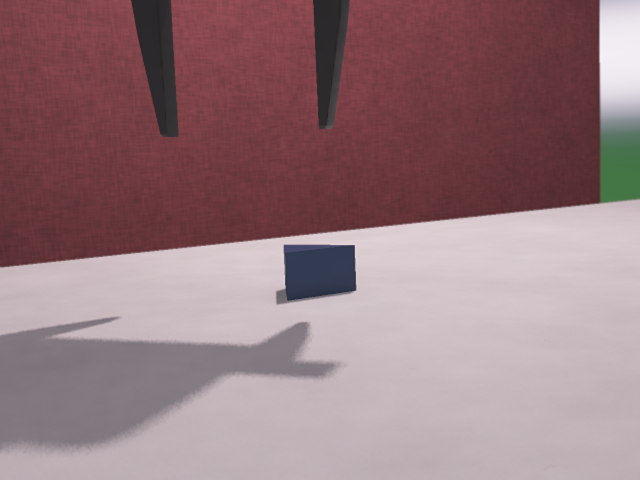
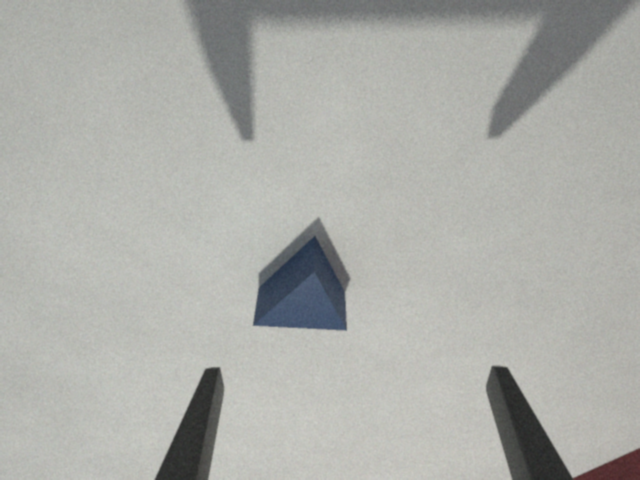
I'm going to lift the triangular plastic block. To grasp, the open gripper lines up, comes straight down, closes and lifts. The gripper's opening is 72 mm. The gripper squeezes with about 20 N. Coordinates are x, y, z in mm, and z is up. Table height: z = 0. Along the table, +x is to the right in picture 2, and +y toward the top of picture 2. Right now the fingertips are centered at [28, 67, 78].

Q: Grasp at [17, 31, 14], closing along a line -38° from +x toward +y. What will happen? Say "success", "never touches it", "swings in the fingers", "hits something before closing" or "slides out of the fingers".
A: success
